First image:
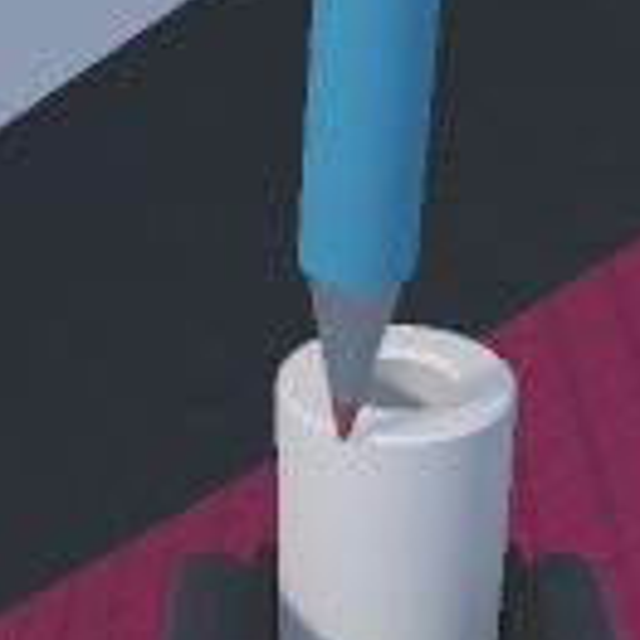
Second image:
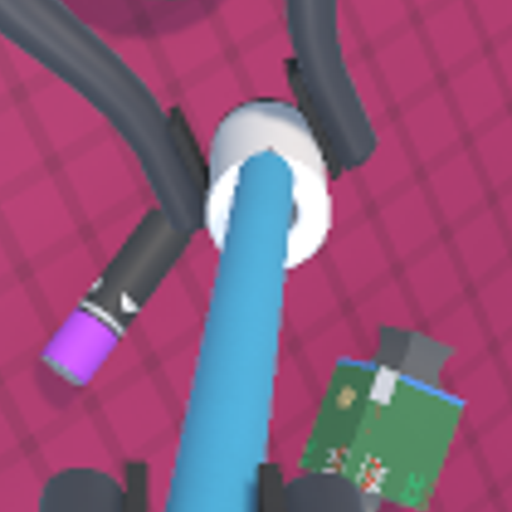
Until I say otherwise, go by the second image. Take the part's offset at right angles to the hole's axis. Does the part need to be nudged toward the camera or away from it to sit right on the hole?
Away from it

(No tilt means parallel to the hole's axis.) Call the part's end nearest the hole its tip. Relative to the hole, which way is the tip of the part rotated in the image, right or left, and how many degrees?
Right, 3 degrees

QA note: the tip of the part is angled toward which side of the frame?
Right

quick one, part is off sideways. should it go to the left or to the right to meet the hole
to the left

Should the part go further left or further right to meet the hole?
left
